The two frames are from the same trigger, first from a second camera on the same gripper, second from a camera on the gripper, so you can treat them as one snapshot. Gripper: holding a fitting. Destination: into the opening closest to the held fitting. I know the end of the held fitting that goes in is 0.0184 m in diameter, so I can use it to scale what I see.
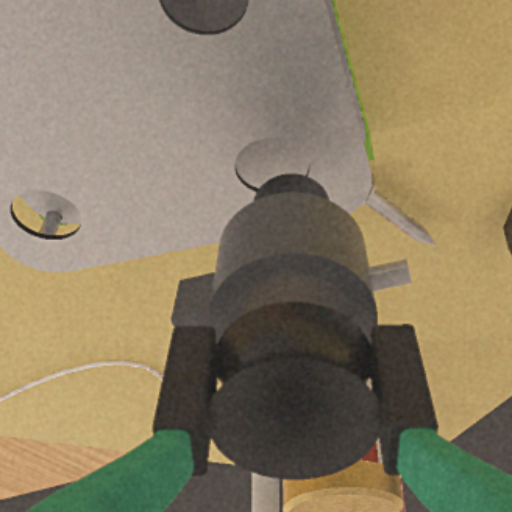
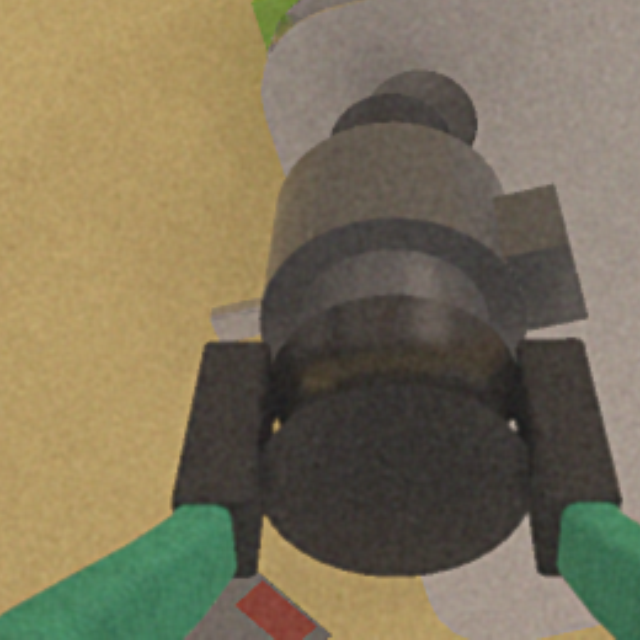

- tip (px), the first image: x=291, y=204
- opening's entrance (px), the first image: x=272, y=167
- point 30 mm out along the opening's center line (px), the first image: x=269, y=258
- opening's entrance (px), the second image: x=419, y=125
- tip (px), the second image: x=390, y=143
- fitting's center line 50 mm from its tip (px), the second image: x=394, y=394
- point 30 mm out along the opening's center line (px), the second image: x=428, y=203
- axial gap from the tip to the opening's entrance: 11.7 mm
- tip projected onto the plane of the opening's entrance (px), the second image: x=389, y=116
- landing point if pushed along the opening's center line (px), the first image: x=291, y=172

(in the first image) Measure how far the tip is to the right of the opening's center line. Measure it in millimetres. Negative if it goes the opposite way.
+4.8

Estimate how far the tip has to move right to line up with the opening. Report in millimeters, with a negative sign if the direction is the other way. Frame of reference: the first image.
-4.8

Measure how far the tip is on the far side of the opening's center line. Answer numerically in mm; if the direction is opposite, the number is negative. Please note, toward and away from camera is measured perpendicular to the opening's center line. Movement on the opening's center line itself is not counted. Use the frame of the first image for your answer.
+1.5

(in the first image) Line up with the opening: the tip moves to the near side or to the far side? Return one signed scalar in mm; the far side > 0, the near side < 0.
-1.5

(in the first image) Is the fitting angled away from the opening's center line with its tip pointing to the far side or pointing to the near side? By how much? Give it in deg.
far side, 11 degrees

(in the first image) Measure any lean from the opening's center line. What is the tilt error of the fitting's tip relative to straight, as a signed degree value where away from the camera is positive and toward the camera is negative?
+11°

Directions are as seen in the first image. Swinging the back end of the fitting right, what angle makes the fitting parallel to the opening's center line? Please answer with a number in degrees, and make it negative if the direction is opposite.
0
